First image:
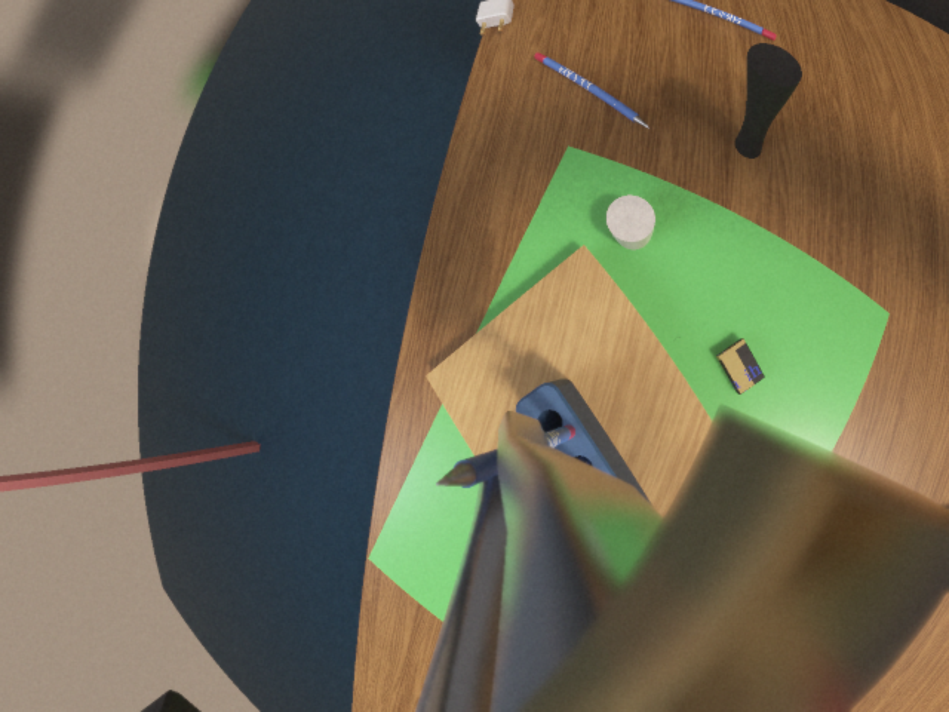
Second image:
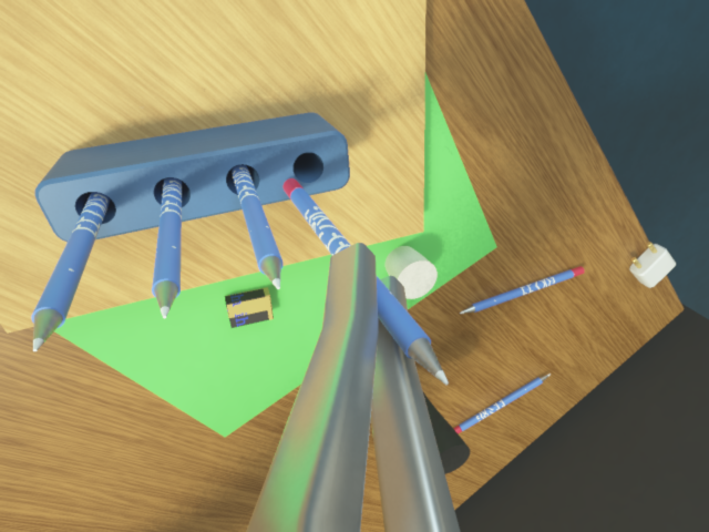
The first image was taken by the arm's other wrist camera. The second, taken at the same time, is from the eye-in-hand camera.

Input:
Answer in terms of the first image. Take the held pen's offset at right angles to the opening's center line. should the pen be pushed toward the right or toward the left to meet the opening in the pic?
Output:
toward the left
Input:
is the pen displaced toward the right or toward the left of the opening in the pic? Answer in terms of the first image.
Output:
toward the right
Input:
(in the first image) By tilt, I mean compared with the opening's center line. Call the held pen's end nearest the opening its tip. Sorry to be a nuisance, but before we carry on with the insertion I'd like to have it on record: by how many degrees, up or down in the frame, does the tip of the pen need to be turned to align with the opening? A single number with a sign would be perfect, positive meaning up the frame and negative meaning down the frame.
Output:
+5°
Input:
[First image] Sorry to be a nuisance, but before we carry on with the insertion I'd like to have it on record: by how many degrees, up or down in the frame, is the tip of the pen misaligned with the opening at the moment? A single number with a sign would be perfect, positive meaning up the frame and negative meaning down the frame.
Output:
-5°
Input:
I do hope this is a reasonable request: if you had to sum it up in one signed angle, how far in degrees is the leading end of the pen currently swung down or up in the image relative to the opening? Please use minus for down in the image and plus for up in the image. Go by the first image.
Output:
-5°
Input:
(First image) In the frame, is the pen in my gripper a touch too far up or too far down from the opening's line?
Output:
down
